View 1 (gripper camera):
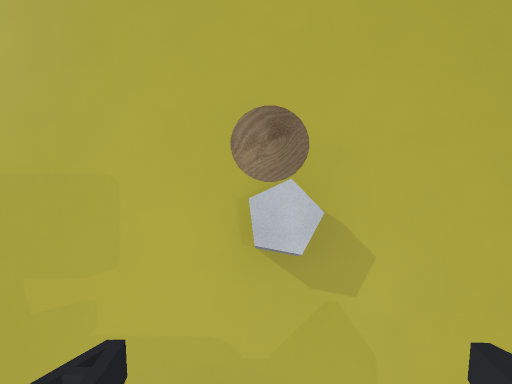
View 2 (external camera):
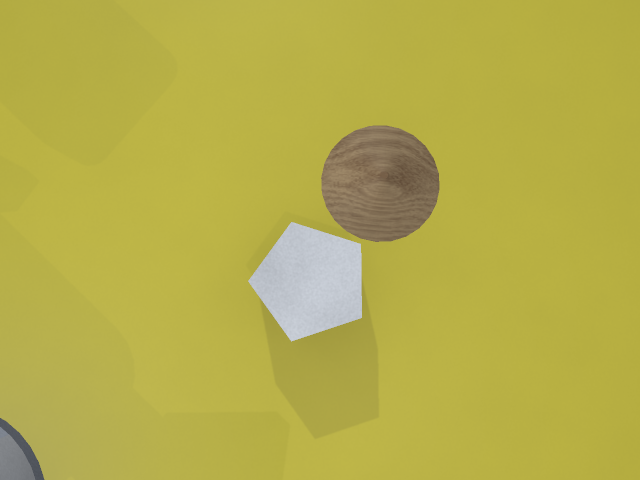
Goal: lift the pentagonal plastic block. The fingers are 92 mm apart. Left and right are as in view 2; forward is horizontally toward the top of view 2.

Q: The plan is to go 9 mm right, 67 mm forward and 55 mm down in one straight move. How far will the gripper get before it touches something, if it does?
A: All the way
